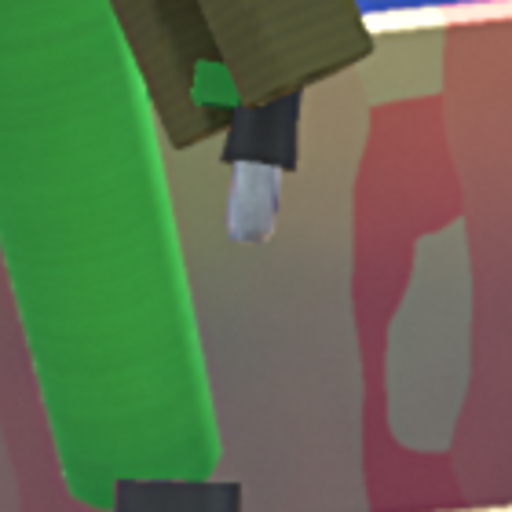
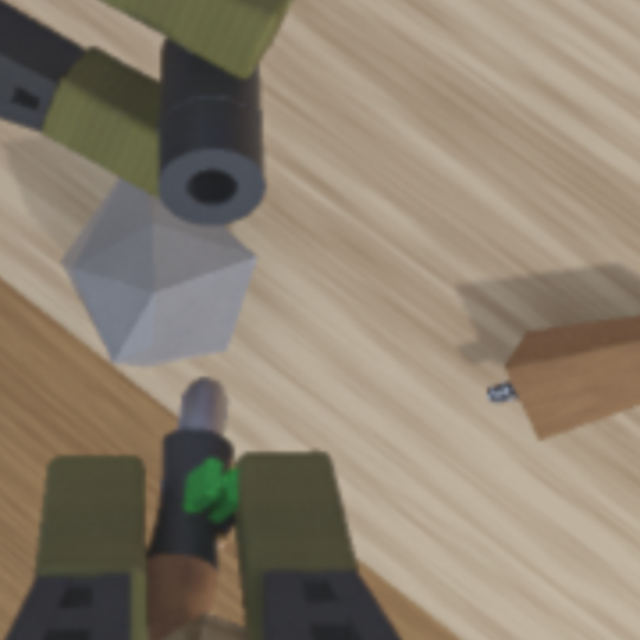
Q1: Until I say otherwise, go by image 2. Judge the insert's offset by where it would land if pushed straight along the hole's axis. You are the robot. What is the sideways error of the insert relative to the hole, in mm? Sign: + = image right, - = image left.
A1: -1 mm

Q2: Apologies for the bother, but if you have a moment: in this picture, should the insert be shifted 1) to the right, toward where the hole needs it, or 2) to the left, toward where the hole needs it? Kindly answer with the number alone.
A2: 1

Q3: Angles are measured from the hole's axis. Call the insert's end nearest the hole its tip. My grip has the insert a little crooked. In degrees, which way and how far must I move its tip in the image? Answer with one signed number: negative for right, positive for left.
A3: 8°

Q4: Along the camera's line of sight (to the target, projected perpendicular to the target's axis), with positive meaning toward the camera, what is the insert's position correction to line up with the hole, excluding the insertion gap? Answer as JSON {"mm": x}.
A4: {"mm": 6}

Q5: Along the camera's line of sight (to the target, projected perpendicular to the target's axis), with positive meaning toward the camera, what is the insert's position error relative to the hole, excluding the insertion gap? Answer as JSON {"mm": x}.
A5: {"mm": -6}

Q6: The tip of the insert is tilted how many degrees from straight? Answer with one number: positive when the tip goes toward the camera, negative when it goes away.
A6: +5°
